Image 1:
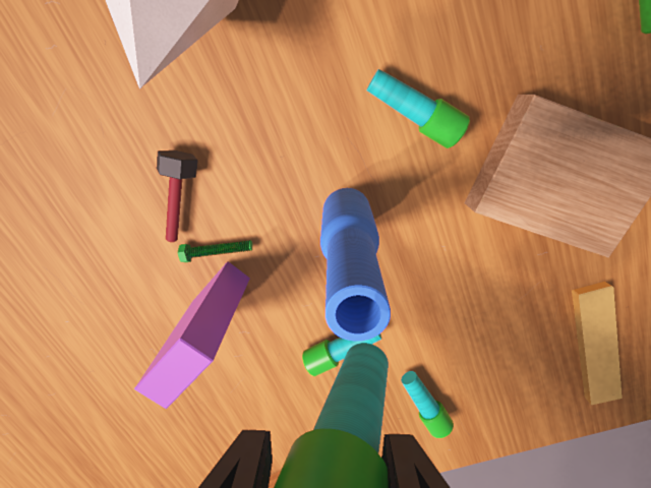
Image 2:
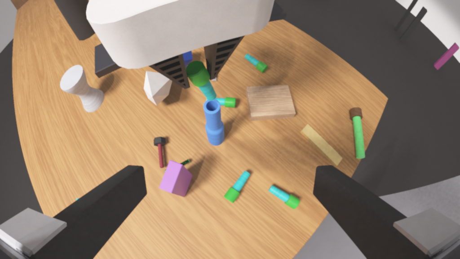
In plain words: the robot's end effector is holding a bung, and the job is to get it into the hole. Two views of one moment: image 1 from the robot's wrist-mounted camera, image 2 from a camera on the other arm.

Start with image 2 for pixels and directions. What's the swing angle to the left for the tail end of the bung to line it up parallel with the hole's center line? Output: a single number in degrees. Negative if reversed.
-14
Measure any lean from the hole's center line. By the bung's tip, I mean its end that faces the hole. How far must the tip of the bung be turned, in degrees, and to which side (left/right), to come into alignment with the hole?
14 degrees, left
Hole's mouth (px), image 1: [358, 314]
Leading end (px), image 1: [366, 361]
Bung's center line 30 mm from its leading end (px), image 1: [337, 471]
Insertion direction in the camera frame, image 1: [0.03, -0.38, 0.93]
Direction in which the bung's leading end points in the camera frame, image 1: [0.26, -0.29, 0.92]
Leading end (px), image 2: [211, 96]
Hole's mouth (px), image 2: [211, 105]
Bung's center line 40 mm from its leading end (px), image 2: [196, 71]
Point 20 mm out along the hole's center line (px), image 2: [210, 95]
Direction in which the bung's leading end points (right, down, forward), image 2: [0.23, 0.36, 0.91]
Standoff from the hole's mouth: 19.1 mm
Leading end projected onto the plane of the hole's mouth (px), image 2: [212, 105]
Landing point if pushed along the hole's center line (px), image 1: [361, 316]
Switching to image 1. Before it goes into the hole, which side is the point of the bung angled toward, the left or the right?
It's angled toward the right.
